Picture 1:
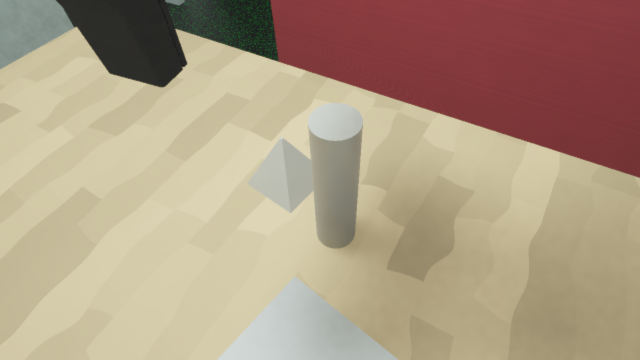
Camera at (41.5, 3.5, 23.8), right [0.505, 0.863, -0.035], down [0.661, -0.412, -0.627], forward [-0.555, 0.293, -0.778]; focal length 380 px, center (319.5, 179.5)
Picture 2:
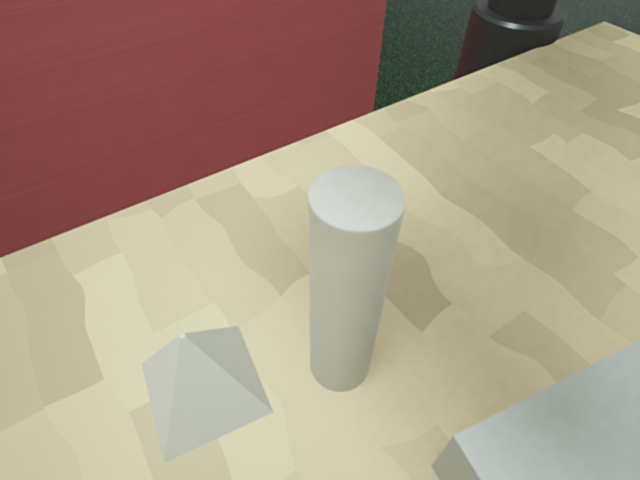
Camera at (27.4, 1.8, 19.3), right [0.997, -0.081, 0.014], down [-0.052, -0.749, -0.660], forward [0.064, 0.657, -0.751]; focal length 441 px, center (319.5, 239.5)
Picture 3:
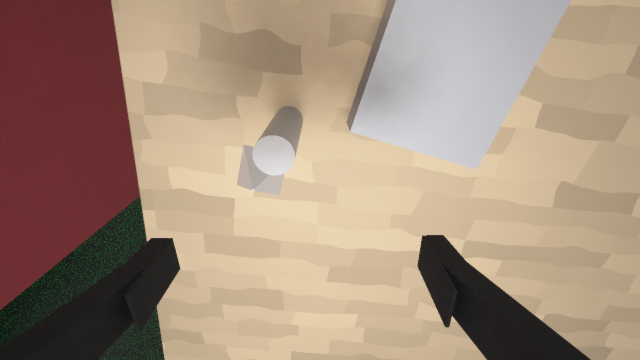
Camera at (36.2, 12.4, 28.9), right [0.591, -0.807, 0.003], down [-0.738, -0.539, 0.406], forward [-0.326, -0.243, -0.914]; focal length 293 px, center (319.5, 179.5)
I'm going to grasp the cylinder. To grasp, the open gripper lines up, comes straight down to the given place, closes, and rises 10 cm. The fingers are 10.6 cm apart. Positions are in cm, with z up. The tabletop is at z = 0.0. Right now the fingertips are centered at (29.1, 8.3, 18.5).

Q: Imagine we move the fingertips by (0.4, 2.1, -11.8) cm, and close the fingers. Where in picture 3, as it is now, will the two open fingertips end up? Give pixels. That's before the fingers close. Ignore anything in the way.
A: (220, 141) and (355, 140)

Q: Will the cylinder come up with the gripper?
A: Yes.

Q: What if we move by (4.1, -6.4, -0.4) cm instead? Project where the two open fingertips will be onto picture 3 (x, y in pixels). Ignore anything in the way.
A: (350, 255) and (581, 252)

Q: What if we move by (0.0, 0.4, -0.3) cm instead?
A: (172, 245) and (411, 242)

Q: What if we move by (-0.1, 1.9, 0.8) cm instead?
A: (123, 243) and (389, 241)

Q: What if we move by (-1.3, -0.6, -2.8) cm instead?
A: (199, 241) and (394, 239)

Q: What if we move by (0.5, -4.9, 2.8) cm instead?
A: (267, 350) and (541, 347)

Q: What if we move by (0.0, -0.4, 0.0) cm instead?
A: (184, 257) and (425, 254)

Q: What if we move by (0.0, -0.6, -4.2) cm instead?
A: (218, 211) and (403, 209)
